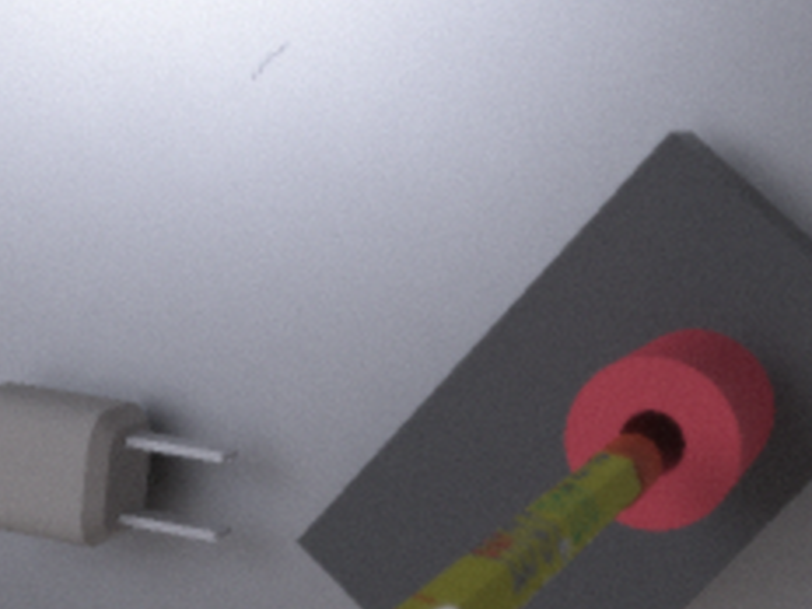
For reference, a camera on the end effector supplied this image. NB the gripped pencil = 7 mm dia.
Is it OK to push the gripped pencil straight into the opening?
Yes. It's lined up and straight, so slide it straight in.
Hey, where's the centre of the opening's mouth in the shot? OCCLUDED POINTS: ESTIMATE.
(651, 443)
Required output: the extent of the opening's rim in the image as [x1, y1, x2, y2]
[618, 410, 685, 476]
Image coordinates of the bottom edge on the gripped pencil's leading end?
(633, 483)
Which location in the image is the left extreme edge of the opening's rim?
(618, 441)
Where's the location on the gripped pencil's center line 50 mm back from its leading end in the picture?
(539, 543)
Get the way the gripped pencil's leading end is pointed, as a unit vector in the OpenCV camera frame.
[0.36, -0.01, 0.93]
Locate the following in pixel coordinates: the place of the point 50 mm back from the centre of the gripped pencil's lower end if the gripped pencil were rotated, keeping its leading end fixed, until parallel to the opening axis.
(539, 542)
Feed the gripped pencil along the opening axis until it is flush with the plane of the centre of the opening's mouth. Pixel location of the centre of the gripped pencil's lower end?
(651, 447)
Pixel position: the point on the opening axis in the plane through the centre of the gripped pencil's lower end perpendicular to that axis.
(634, 457)
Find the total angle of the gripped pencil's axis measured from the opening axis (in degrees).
0°
